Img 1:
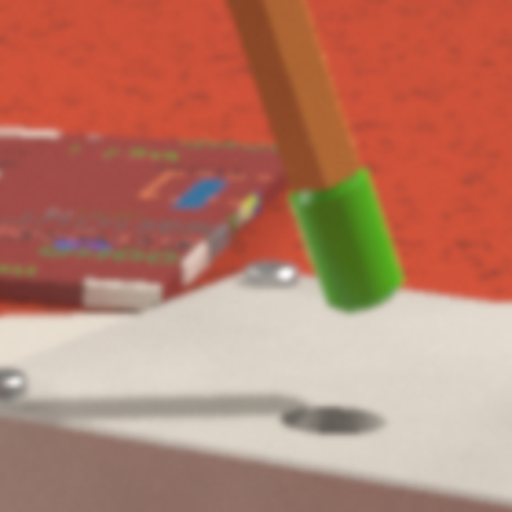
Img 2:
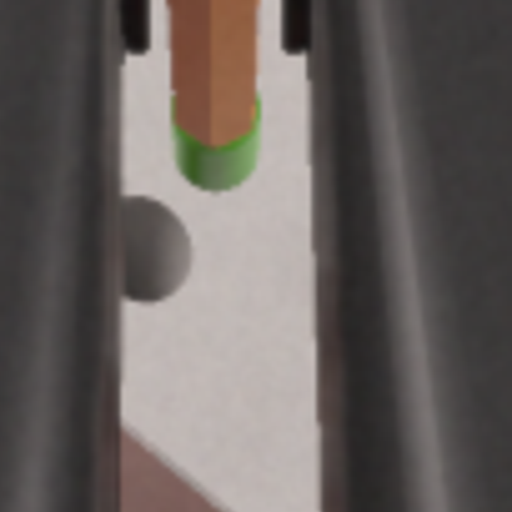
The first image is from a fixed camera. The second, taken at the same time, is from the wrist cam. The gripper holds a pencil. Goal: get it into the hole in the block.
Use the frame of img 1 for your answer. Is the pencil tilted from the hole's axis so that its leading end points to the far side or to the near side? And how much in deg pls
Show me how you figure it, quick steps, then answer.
If it were straight, the pencil would be seen about 77° from end-on
It's seen about 70° from end-on
Its tail end leans 77 - 70 = 7° to the near side, so its leading end points to the far side
Answer: far side, 7°
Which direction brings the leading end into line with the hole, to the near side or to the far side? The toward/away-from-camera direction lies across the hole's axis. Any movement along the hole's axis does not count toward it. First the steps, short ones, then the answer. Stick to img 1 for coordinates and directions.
Img 1: leading end at (367, 299), hole at (333, 420)
Img 2: leading end at (216, 152), hole at (141, 248)
Let g be the gap along the axis, d the offset away from img 1's camera, and s the offset to the right in img 1
s ≈ 3.0 mm
In img 1 it looks 11.7 mm out along the axis: 0.96 g + 0.27 d = 11.7
In img 2 it looks 11.0 mm out along the axis: 0.45 g + 0.75 d + 0.49 s = 11.0
Solving: g = 10.4 mm, d = 6.5 mm
Answer: near side
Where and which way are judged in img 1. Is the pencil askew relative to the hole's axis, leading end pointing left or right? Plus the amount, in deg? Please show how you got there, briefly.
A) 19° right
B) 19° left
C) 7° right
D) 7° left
Leading end at (367, 299)
20 mm back along its center line: (303, 113)
If it were straight, that would be at (372, 97)
The difference has a component of 68.4 px left
At about 10.39 px/mm, that's 68.4 / 10.39 = 6.6 mm
Its tail end leans asin(6.6 / 20) = 19° that way, so its leading end points right
Answer: A
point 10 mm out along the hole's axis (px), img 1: (335, 318)
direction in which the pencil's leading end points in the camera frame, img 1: [0.32, 0.92, 0.23]
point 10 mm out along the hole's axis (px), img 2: (175, 212)
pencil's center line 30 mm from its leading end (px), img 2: (214, 37)
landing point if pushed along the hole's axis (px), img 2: (179, 191)
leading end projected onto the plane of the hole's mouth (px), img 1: (364, 403)
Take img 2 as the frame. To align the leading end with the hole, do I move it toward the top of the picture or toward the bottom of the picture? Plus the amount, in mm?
down, 6.0 mm
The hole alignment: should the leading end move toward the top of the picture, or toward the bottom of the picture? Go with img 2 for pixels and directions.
down
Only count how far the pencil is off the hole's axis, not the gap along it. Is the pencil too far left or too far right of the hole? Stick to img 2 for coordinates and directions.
right
